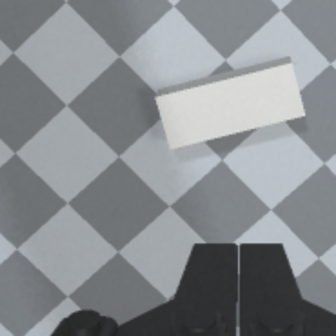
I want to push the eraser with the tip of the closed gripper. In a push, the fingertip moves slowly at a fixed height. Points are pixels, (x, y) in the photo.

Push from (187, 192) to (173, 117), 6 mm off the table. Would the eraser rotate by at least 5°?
Yes.

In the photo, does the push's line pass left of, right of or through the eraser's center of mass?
Left of it

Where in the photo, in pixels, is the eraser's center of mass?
(230, 102)

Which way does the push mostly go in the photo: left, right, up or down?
up
